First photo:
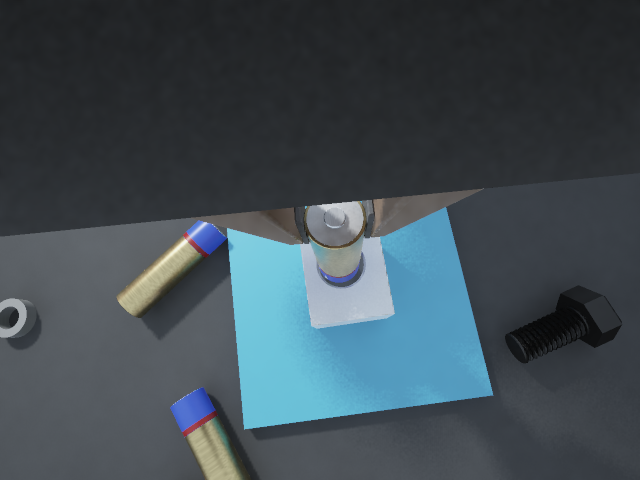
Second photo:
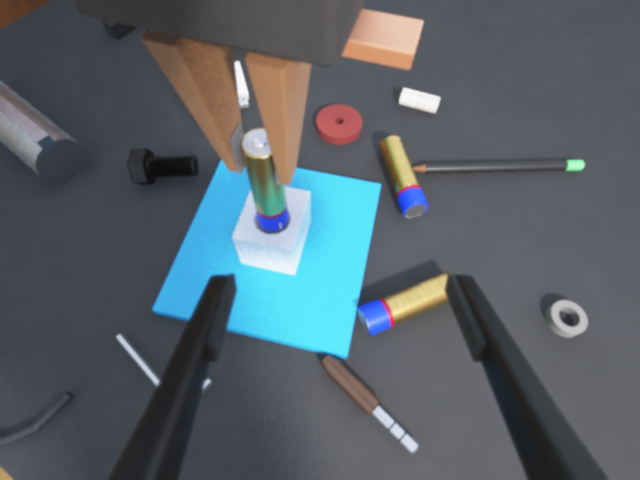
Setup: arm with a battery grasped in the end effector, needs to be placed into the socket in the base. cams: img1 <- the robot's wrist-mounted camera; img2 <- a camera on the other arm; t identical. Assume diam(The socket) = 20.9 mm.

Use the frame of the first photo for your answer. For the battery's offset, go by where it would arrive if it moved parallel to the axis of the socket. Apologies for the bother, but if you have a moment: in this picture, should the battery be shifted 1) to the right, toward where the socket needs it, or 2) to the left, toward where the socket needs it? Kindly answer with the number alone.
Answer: 1
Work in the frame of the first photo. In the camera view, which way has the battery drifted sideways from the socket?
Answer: To the left
